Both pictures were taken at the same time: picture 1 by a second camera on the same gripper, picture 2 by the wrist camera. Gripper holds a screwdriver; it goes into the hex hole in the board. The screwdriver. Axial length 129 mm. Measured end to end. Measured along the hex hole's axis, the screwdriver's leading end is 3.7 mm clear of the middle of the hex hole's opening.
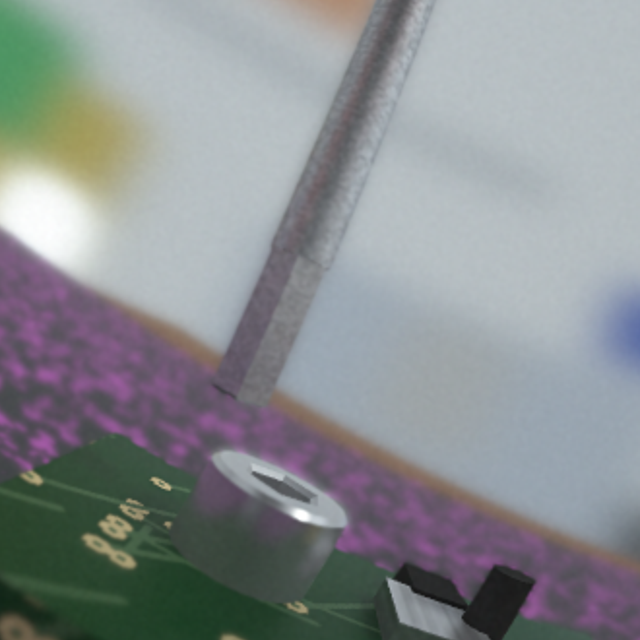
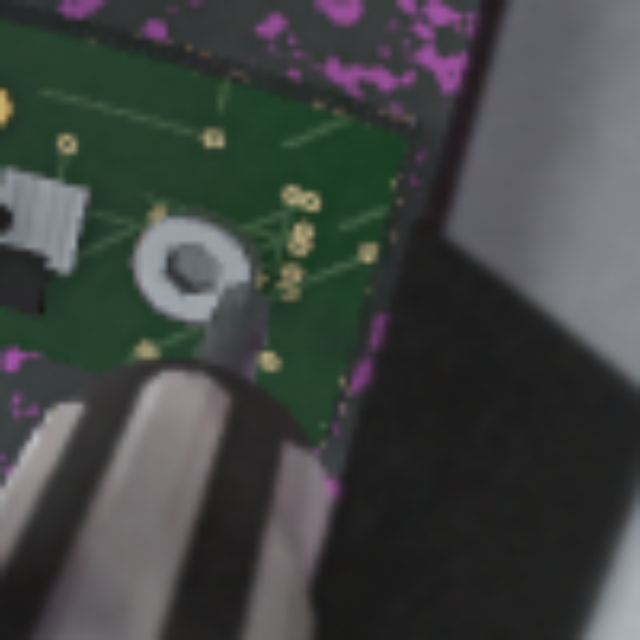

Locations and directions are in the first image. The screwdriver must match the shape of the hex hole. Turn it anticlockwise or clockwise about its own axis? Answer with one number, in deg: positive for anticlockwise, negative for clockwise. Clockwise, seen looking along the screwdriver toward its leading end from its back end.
0
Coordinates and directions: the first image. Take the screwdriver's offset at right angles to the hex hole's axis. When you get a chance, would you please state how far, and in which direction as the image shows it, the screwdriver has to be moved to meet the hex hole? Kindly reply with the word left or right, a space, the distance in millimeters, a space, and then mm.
right 5.2 mm
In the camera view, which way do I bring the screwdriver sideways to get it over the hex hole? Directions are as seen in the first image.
To the right
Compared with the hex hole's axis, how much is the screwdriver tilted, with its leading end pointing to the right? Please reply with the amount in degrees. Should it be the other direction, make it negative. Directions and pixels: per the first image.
+5
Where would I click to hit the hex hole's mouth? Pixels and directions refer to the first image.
[283, 484]
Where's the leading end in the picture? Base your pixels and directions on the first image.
[238, 397]
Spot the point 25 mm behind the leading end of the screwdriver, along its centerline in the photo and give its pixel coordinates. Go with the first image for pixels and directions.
[380, 63]
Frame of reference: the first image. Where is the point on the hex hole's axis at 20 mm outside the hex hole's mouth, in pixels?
[426, 214]
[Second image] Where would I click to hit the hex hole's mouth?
[190, 271]
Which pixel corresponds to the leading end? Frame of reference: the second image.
[245, 303]
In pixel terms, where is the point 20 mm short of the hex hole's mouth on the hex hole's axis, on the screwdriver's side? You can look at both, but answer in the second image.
[146, 308]
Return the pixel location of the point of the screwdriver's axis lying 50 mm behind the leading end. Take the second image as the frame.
[195, 457]
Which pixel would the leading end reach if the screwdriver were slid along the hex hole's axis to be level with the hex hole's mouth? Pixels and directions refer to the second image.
[251, 297]
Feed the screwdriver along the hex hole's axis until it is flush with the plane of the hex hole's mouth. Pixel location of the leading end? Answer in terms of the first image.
[211, 444]
